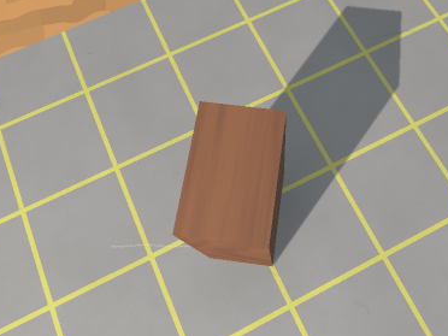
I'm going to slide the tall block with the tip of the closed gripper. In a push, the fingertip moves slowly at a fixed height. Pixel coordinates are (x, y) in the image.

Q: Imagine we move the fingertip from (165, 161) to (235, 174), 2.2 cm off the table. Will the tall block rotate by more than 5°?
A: Yes.

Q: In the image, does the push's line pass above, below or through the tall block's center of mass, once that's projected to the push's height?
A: Above it

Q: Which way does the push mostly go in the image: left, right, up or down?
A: right
